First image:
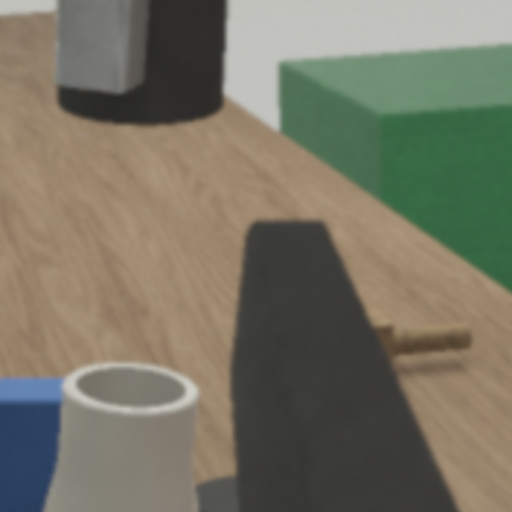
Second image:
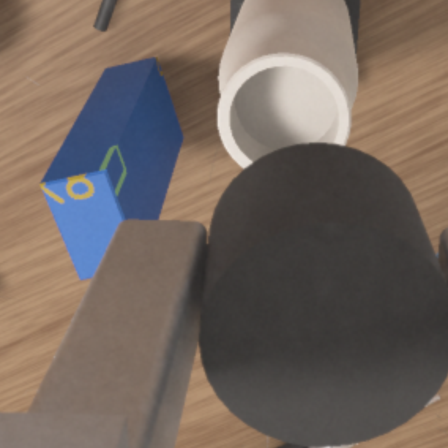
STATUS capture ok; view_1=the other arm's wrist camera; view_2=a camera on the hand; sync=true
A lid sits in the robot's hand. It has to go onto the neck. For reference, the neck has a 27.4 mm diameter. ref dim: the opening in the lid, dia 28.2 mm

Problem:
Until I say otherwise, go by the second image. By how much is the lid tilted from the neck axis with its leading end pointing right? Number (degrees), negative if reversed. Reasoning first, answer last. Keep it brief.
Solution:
Leading end at (315, 242)
20 mm back along its center line: (325, 312)
If it were straight, that would be at (315, 309)
The difference has a component of 10.2 px right
At about 7.99 px/mm, that's 10.2 / 7.99 = 1.3 mm
Its rear end leans asin(1.3 / 20) = 4° that way, so its leading end points left
Final answer: -4

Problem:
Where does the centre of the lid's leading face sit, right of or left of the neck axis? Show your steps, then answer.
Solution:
Leading end at (315, 242), neck at (284, 120)
Gap along the axis ≈ 58.7 mm
Pushed straight on, it lands at (315, 120)
Its miss has a component of 31.6 px right
Scale that way ≈ 4.92 px/mm
Offset = 31.6 / 4.92 = 6.4 mm
Final answer: right
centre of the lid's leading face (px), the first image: (139, 103)
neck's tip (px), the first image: (130, 386)
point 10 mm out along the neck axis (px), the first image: (134, 340)
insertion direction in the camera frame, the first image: [-0.05, 0.94, 0.34]
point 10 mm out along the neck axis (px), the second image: (282, 135)
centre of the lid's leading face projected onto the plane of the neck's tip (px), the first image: (120, 397)
